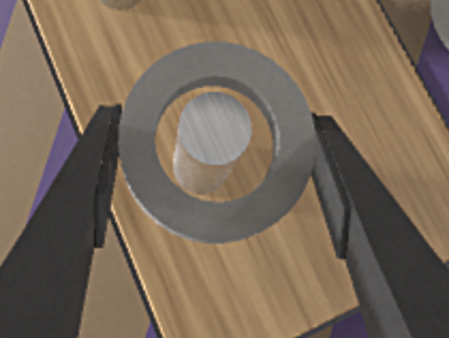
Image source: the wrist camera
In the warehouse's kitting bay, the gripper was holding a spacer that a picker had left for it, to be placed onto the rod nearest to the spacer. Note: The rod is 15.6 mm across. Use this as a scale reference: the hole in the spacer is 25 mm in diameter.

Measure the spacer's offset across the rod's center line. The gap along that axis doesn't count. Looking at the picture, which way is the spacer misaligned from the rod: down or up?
Down
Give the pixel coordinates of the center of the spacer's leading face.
(213, 144)
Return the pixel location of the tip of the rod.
(215, 127)
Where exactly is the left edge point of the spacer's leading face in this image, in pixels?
(119, 144)
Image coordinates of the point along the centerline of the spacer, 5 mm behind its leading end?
(215, 140)
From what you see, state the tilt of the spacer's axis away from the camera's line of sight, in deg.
10
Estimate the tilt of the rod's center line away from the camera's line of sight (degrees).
11
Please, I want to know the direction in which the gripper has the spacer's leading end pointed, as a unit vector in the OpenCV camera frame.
[-0.04, 0.36, 0.93]
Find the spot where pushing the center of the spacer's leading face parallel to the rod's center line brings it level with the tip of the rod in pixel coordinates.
(213, 145)
